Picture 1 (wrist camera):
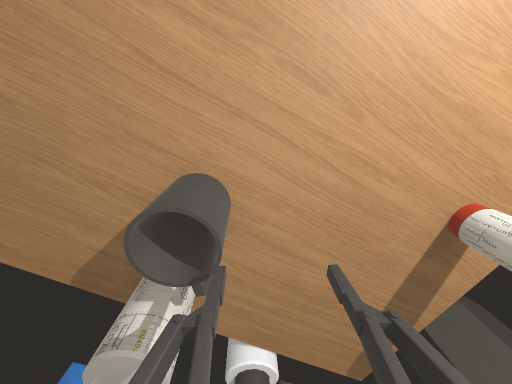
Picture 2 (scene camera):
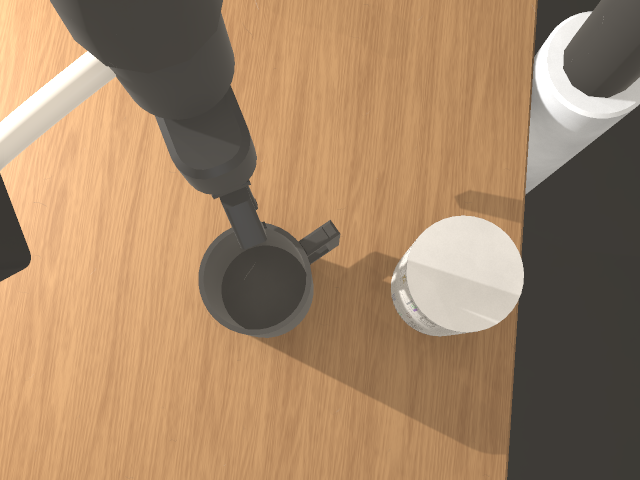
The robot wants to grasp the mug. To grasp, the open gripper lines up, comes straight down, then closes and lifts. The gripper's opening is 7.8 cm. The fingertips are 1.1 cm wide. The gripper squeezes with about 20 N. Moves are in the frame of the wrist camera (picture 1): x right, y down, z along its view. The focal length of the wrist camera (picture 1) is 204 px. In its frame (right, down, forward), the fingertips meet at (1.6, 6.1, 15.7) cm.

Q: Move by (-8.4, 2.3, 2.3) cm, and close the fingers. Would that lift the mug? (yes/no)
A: no
